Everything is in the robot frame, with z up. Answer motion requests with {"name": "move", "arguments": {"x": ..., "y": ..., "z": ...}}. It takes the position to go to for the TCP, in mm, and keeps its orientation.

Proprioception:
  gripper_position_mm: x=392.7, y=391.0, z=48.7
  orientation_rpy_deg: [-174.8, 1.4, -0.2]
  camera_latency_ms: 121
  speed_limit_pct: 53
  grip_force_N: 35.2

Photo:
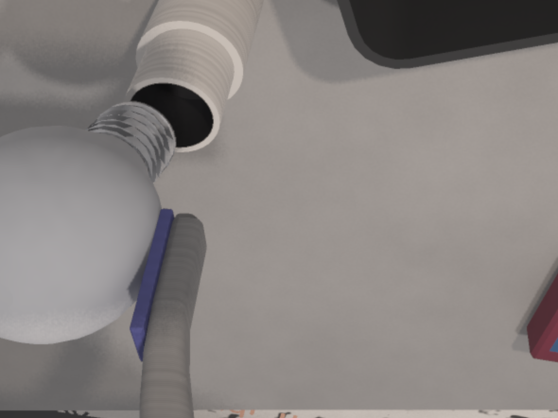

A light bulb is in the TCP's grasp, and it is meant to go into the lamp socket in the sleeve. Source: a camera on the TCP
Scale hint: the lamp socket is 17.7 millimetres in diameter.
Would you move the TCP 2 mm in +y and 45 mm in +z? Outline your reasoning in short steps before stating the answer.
Now at x=392.7, y=391.0, z=48.7
Move by x=0.0, y=2.0, z=45.0
x: 392.7 + 0.0 = 392.7
y: 391.0 + 2.0 = 393.0
z: 48.7 + 45.0 = 93.7
Answer: {"name": "move", "arguments": {"x": 392.7, "y": 393.0, "z": 93.7}}
